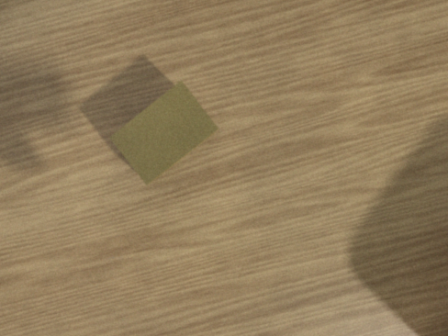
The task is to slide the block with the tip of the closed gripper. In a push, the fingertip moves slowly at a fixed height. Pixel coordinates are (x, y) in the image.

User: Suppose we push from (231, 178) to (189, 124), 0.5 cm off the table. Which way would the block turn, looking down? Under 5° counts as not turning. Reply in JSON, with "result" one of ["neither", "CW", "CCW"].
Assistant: {"result": "CCW"}
